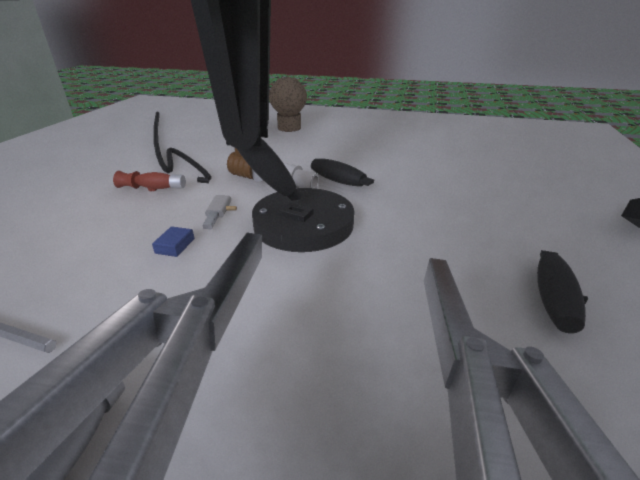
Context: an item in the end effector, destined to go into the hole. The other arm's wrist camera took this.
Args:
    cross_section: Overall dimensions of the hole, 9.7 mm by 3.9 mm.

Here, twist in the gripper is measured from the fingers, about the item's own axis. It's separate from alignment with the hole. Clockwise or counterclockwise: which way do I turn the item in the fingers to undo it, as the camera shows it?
counterclockwise
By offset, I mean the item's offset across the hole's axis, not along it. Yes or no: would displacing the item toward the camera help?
Yes
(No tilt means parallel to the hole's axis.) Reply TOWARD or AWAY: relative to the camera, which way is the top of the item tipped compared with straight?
TOWARD
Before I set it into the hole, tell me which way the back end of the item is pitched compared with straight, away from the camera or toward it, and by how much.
Toward the camera by 8°
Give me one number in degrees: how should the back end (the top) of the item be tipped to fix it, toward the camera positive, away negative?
-8°
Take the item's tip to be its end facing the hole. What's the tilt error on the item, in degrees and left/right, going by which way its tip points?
34° right
